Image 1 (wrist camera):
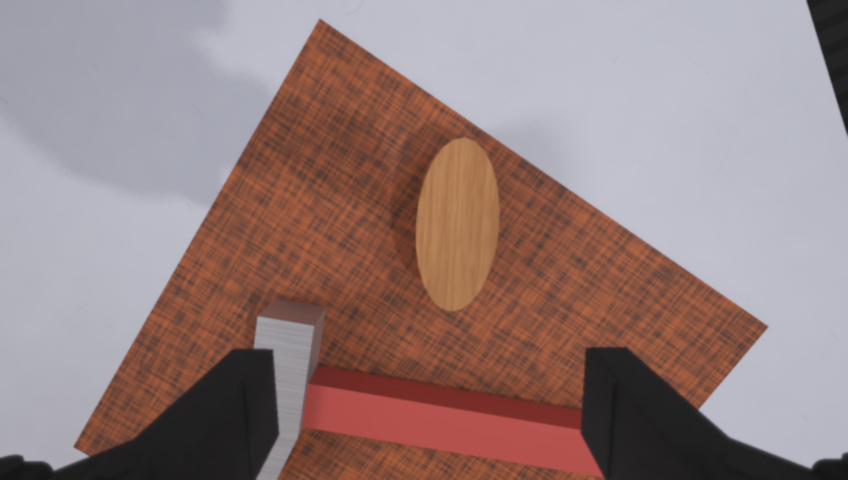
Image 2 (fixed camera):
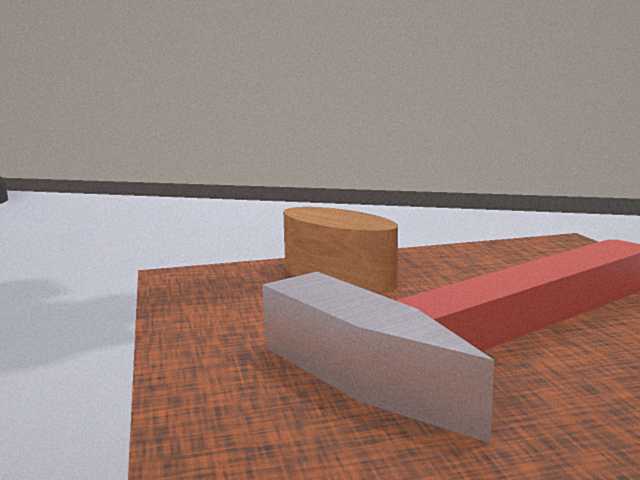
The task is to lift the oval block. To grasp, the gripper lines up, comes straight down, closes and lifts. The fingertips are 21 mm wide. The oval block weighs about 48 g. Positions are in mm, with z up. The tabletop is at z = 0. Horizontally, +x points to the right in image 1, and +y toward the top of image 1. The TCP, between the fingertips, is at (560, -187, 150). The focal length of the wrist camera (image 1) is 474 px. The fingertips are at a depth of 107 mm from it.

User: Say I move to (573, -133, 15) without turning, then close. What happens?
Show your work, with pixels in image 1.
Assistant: Open fingertips: (383, 148) and (527, 147)
Their height above the table: 15 mm
Way in: clear.
The fingers overlap it by 18 mm from their tips.
Width at the pads: 28 mm
Once gripped, the pads press on it about 20° from head-on.
Weight: about 48 g
Center of mass: (455, 221), 33 mm horizontally from the middle of where it's gripped
The pads can hold that.
Answer: It's held firmly, and lifts cleanly.
